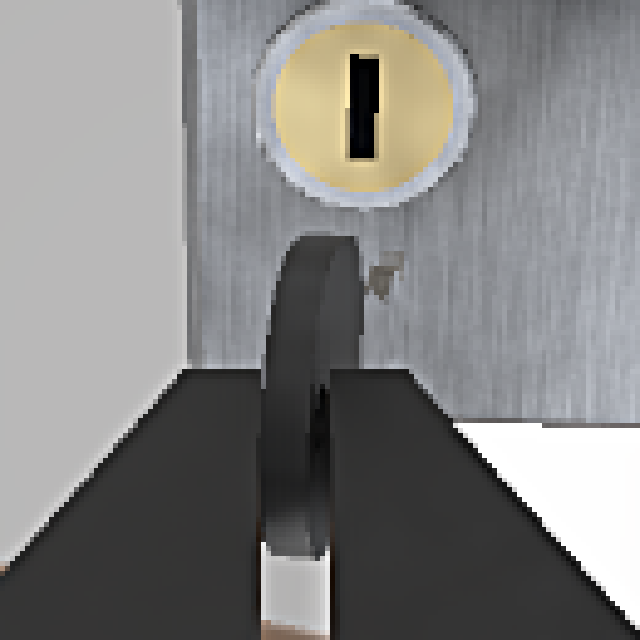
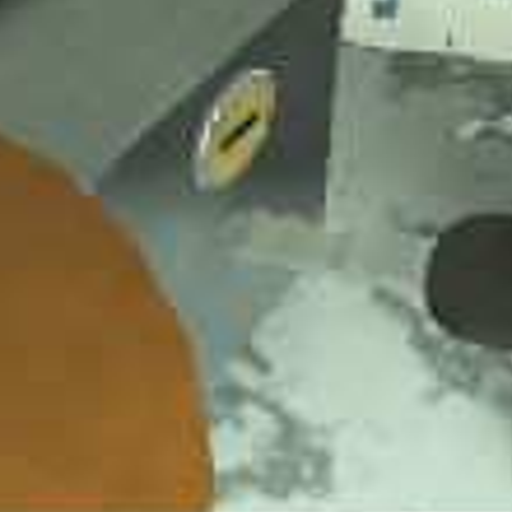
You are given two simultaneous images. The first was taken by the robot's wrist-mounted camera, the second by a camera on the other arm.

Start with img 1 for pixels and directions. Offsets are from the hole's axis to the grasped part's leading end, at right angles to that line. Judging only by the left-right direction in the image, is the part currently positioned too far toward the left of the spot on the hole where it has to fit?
No
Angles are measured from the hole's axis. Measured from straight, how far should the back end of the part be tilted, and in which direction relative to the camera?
14°, away from the camera
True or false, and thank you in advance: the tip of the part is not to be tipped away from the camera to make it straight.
True
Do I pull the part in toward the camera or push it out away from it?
Pull it in toward the camera, 12.2 mm.
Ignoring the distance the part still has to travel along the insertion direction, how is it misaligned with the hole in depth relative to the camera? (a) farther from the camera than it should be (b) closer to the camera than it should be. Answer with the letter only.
a
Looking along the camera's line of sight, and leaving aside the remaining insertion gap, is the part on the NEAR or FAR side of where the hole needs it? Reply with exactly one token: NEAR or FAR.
FAR
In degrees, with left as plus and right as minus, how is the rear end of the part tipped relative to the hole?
+8°
